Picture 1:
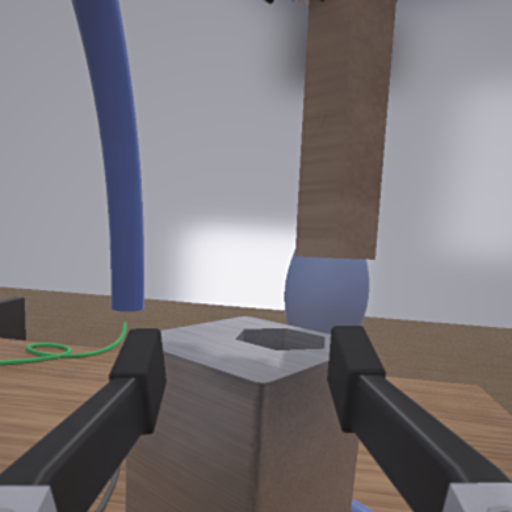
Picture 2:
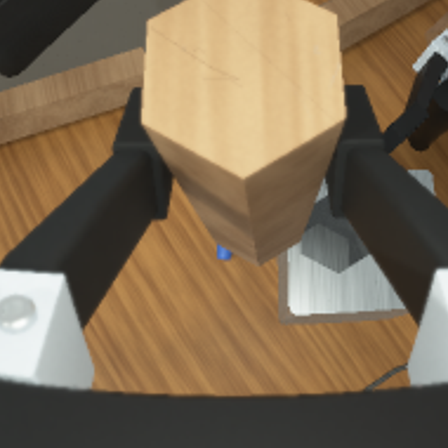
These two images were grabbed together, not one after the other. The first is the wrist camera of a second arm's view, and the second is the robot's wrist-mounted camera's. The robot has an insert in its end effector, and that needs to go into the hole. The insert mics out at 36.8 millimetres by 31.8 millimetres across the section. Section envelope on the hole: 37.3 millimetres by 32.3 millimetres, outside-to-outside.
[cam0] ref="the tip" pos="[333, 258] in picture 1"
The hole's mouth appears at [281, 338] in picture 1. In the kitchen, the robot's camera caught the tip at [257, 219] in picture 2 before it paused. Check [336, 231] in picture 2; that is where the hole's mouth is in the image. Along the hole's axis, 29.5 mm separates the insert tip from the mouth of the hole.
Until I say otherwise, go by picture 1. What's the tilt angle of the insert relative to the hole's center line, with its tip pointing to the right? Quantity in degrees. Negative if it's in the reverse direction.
1
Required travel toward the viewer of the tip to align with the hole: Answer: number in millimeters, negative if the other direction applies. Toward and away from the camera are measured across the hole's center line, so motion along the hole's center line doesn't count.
29.8
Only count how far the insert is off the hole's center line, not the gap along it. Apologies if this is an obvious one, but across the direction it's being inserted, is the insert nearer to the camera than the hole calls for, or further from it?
further
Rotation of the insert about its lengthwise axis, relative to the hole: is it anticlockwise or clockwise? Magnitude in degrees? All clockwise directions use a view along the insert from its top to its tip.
0°
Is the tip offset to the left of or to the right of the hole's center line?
Right
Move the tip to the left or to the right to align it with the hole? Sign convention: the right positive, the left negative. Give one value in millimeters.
-17.8
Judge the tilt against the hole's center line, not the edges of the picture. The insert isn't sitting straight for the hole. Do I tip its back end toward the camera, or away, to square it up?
Toward
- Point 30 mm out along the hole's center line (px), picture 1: [287, 258]
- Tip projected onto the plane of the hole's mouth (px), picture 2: [256, 234]
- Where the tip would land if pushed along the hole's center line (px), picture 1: [327, 326]
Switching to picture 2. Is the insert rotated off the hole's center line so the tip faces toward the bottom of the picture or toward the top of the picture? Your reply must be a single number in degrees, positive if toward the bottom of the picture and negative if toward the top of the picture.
-3
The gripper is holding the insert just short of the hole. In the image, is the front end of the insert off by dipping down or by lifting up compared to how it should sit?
up
